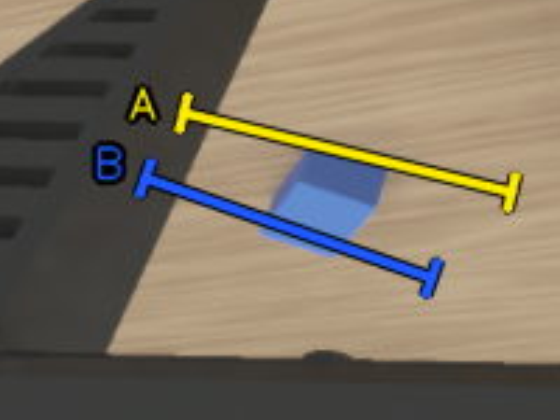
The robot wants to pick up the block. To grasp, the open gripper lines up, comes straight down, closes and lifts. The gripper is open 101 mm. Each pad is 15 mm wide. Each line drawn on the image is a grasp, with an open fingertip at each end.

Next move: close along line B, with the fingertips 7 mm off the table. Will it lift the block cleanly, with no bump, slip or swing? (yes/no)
yes
